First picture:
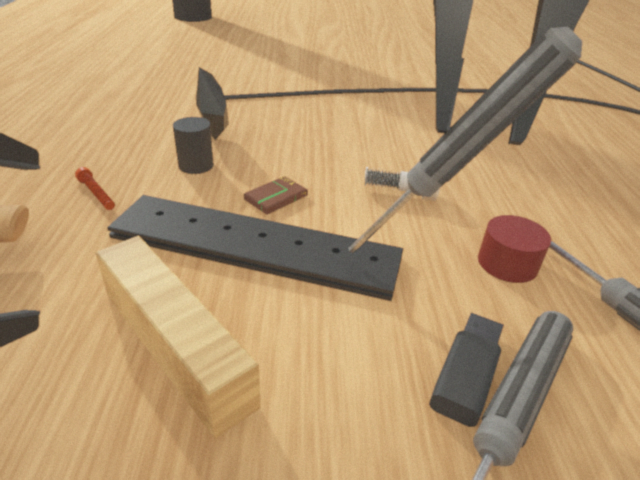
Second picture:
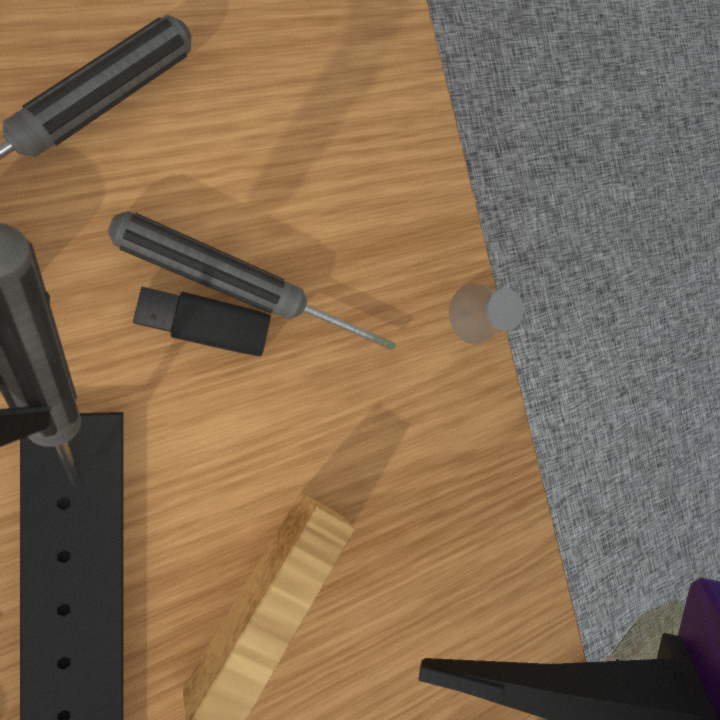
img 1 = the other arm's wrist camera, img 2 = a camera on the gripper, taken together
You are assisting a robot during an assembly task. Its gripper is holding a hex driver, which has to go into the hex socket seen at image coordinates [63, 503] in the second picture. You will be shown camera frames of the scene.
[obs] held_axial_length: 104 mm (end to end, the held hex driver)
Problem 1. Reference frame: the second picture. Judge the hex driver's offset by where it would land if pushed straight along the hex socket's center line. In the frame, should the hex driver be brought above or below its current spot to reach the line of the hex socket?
Below
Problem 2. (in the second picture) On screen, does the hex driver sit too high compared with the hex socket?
Yes
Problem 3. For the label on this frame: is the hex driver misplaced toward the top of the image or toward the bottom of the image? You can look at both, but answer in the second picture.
Top
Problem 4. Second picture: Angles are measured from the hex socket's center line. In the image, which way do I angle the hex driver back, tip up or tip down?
Tip up
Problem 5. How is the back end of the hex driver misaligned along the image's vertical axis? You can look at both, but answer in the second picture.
Tilted up
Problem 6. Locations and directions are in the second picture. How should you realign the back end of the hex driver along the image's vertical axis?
Tilt it down
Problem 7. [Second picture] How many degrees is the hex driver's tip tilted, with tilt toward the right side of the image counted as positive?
1.6°
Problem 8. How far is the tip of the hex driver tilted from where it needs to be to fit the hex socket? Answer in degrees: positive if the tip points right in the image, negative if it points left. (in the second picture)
+1.6°
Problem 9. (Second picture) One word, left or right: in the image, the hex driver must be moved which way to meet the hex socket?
left
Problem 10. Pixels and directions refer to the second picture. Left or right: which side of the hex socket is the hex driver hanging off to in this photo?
right
